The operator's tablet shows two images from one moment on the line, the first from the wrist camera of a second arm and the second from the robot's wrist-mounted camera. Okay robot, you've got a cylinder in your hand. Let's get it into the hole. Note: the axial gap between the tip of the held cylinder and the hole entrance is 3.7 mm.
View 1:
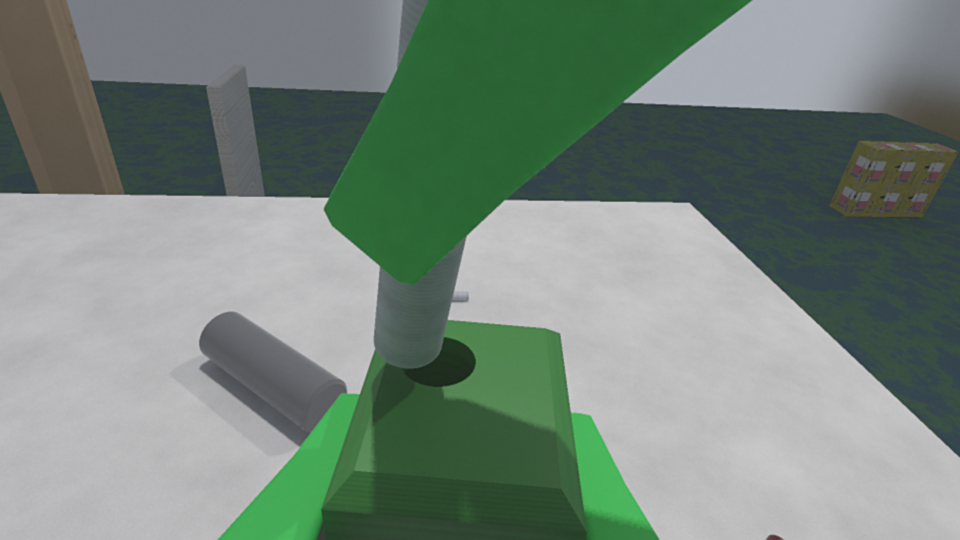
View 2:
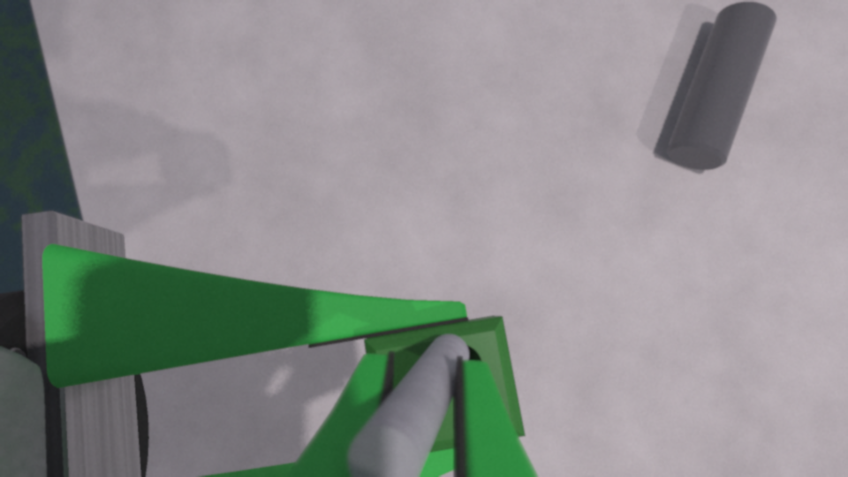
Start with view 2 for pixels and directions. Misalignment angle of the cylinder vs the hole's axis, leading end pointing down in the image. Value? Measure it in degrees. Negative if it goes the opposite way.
-9
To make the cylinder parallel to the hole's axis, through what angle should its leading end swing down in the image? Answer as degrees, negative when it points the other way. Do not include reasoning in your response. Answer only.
+9
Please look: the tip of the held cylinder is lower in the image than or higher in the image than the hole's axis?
Higher
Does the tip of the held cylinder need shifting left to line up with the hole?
No
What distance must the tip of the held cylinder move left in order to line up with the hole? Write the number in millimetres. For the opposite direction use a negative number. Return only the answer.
-2
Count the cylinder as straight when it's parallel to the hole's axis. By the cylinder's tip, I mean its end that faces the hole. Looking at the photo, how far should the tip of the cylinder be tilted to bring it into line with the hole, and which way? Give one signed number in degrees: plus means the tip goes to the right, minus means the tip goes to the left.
-11°
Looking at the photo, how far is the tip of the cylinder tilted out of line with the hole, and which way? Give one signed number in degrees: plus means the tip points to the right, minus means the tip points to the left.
11°
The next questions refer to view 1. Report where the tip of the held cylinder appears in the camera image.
(408, 340)
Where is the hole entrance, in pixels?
(438, 360)
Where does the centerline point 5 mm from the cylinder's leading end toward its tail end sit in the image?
(413, 307)
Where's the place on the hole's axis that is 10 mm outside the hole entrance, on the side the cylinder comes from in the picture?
(441, 281)
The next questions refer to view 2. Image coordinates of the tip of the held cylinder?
(449, 353)
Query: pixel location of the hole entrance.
(460, 366)
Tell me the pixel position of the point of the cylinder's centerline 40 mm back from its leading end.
(384, 461)
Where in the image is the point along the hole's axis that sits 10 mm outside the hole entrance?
(464, 374)
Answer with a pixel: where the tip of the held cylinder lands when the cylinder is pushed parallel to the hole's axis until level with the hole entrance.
(448, 351)
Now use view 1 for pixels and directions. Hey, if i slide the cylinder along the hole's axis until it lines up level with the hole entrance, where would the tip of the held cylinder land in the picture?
(408, 368)
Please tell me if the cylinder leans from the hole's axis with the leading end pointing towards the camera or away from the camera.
Away
